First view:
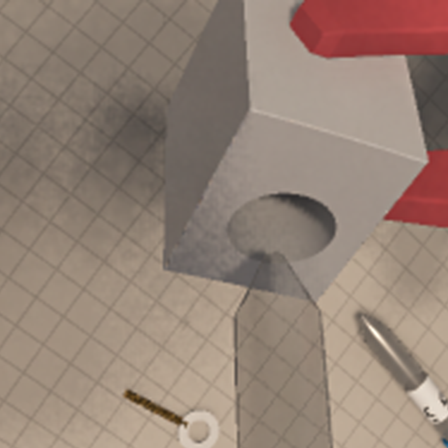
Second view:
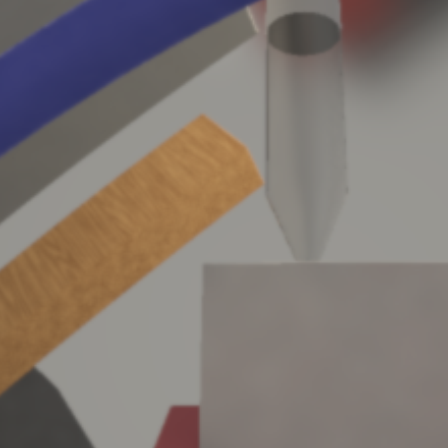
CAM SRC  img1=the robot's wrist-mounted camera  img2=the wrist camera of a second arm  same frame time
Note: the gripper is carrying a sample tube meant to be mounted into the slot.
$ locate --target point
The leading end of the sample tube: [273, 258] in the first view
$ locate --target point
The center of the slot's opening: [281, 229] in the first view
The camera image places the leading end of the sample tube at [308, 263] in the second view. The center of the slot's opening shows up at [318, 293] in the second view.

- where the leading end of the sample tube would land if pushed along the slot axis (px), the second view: [308, 295]
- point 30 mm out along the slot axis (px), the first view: [293, 406]
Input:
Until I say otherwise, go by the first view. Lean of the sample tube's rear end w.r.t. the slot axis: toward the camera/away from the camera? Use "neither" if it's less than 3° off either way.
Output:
neither
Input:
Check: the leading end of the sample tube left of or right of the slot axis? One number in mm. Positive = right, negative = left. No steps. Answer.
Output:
-1.4
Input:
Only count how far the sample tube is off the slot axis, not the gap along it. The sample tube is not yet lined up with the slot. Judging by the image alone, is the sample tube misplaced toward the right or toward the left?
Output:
Toward the left
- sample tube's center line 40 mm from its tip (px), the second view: [303, 36]
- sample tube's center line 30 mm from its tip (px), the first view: [284, 441]
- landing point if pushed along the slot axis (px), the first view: [272, 233]
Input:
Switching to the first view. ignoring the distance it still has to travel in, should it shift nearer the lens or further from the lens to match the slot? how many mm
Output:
nearer the lens, 0.8 mm
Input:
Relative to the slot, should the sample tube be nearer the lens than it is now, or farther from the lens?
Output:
Nearer
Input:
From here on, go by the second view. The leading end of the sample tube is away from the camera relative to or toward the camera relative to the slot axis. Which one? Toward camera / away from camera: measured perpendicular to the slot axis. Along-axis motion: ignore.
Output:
away
